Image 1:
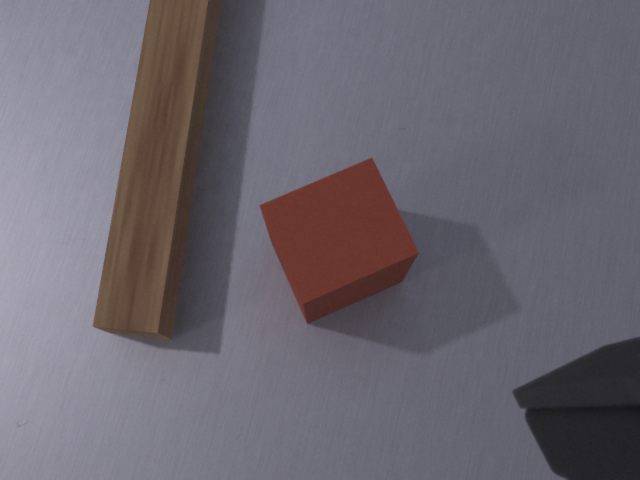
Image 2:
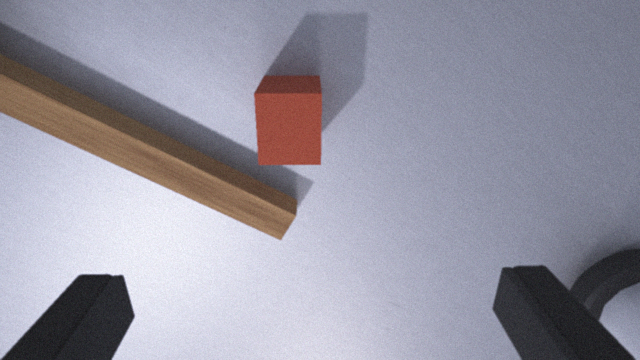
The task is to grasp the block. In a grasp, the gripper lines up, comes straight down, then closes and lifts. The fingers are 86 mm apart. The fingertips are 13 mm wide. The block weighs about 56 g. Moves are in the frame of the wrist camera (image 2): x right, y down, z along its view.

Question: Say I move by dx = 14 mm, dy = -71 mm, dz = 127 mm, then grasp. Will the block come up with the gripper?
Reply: No.
